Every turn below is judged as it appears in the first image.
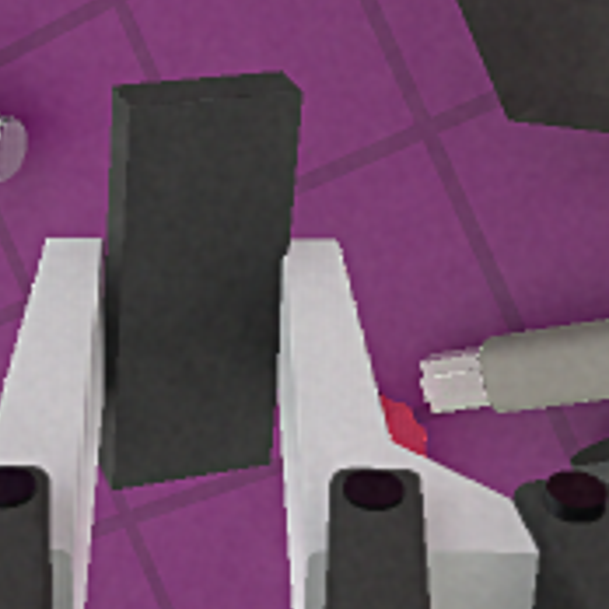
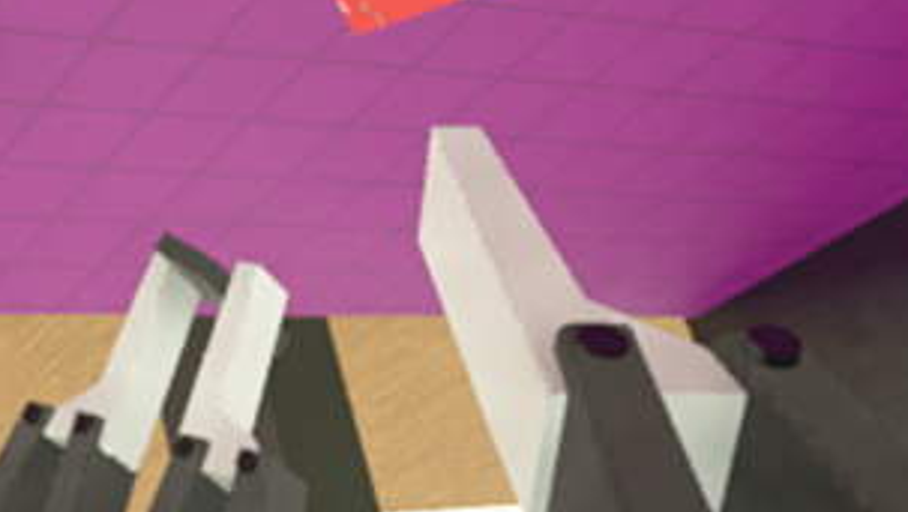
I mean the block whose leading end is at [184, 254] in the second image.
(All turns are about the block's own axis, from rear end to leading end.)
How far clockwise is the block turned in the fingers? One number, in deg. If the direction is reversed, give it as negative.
-19.5
